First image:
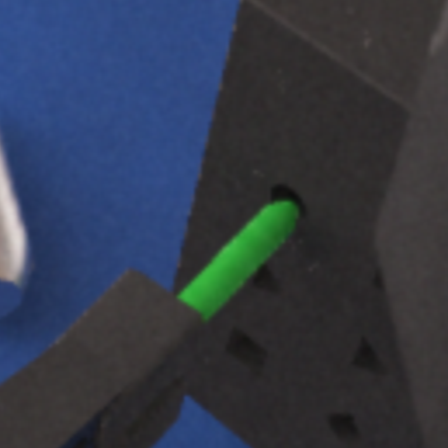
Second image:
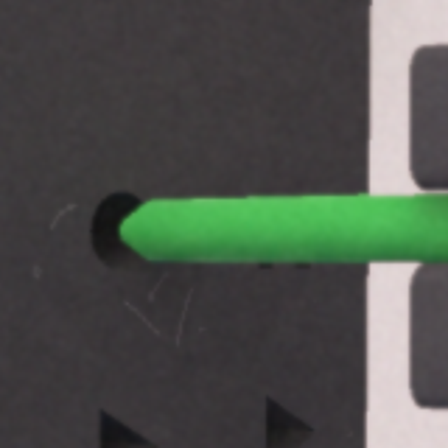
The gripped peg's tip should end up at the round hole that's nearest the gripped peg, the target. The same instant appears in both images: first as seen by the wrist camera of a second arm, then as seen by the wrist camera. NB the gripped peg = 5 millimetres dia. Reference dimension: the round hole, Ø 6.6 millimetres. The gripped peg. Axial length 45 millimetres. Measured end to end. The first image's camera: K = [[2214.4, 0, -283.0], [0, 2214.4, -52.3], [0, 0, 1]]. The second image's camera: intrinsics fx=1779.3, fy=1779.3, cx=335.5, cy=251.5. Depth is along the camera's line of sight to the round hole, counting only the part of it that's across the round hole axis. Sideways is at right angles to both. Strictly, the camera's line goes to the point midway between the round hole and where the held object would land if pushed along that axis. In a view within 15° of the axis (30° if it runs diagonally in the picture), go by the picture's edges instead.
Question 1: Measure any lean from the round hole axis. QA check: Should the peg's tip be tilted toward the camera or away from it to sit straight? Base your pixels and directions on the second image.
The tip should be tilted 6° away from the camera.
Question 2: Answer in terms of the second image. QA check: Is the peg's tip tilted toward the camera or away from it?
The tip is tilted 6° toward the camera.
